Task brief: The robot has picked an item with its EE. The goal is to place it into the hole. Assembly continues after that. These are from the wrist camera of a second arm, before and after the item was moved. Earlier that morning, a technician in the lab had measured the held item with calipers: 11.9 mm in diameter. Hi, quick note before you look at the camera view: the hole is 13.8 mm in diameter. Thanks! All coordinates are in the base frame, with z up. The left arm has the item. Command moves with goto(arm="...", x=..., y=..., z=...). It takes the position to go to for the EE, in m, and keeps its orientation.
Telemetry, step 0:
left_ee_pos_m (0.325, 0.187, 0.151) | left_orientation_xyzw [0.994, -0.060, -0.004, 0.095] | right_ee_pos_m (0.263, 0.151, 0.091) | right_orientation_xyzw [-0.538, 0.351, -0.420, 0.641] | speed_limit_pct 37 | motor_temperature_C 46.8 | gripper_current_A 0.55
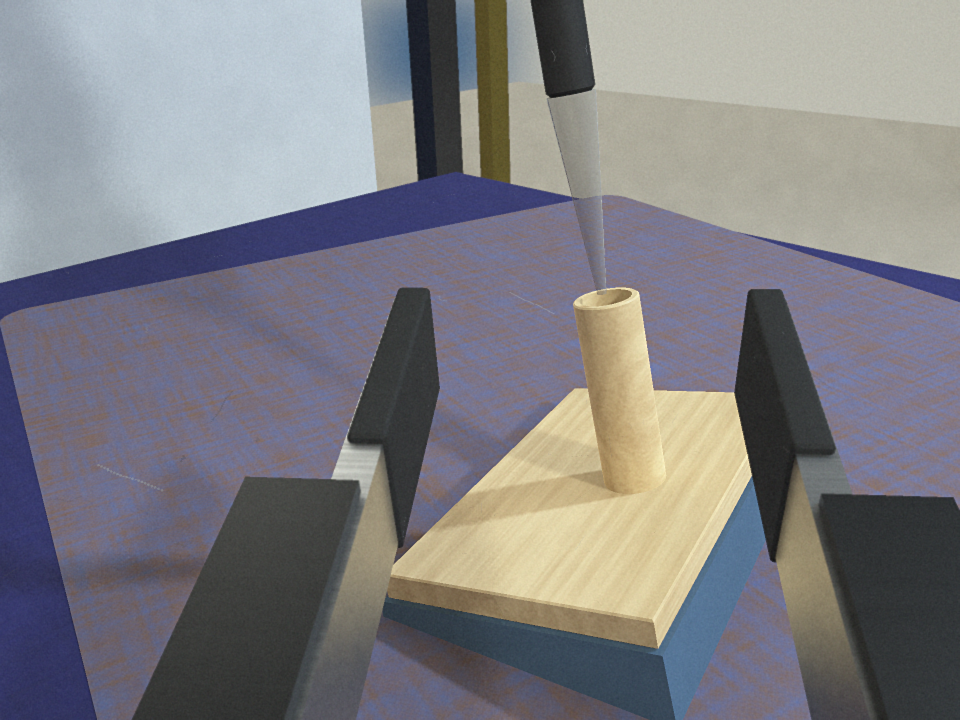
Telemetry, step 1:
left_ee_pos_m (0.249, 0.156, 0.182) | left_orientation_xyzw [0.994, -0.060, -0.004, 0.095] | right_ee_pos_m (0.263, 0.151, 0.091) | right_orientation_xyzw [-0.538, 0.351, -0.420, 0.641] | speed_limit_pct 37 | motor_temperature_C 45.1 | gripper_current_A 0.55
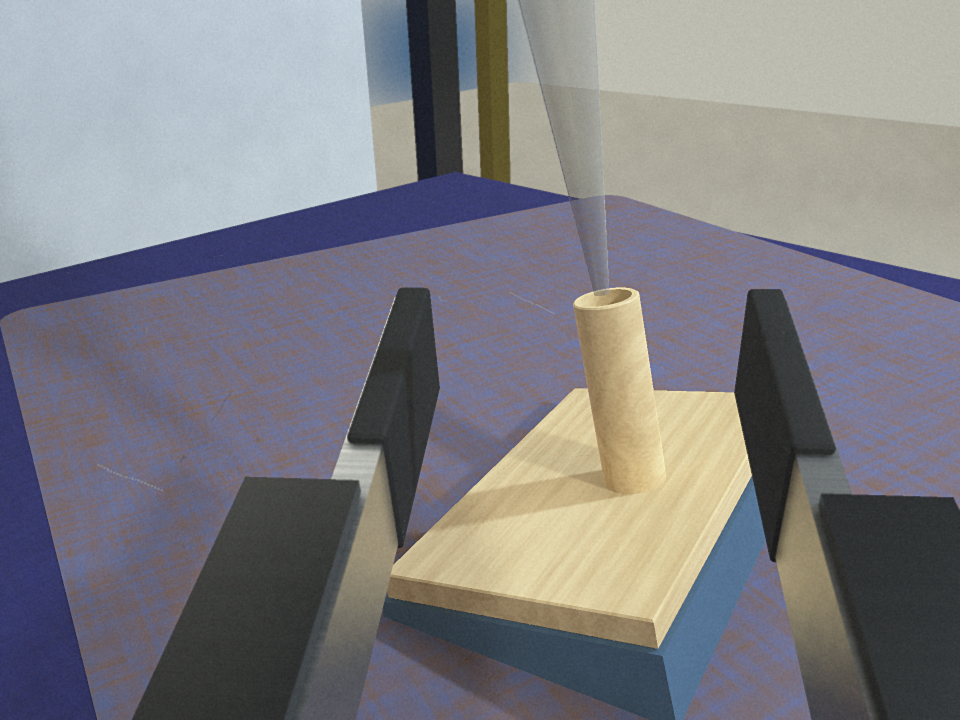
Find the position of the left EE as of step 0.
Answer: (0.325, 0.187, 0.151)
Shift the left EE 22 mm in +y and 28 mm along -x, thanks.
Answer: goto(arm="left", x=0.221, y=0.178, z=0.182)
